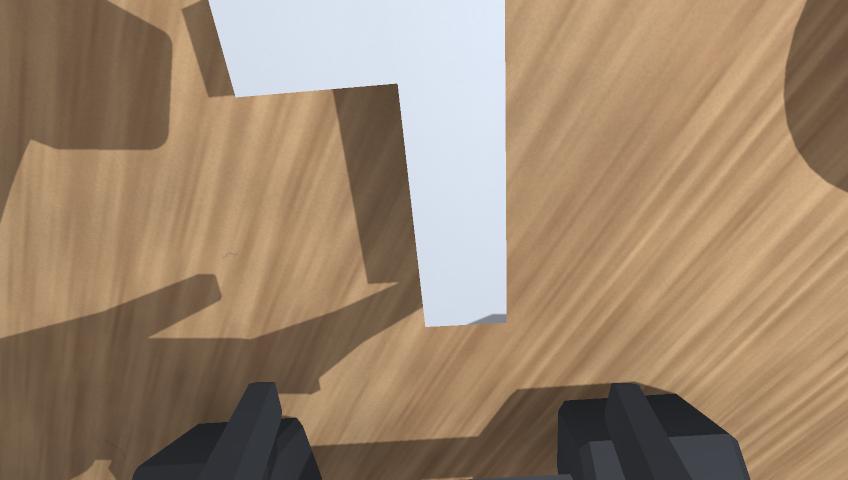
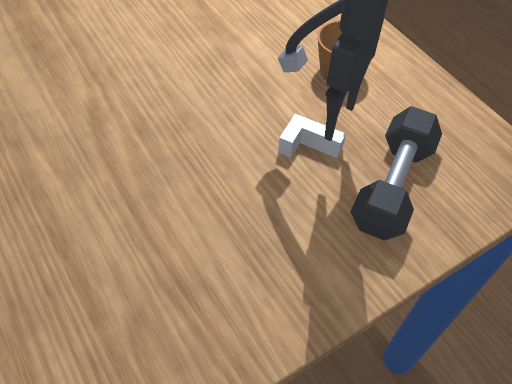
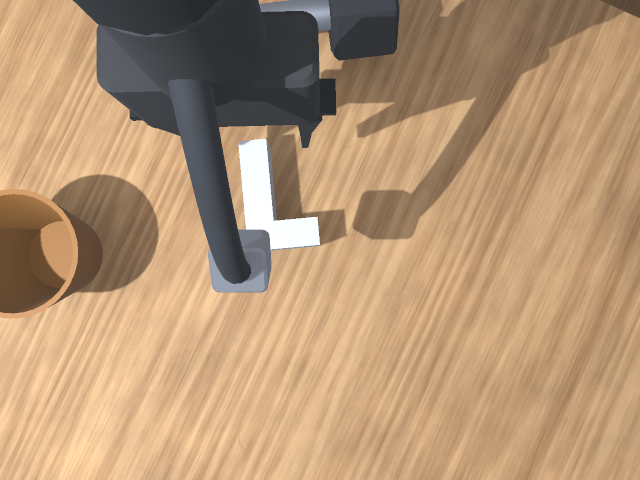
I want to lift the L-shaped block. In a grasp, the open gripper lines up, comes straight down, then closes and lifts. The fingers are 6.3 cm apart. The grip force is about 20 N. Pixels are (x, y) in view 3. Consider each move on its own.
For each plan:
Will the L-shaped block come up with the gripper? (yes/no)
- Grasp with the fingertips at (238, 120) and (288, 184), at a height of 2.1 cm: no
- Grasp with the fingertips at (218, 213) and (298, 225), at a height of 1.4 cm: no
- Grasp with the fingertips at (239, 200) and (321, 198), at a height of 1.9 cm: yes
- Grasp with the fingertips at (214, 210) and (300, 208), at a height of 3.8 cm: no
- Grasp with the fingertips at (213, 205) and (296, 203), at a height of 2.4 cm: yes
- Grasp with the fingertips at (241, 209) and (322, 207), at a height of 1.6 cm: yes
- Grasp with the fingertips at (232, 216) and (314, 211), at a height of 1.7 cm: yes
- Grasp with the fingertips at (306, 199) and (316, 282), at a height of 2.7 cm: yes
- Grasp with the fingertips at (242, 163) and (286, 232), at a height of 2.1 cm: no
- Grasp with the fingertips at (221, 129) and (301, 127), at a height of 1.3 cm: no
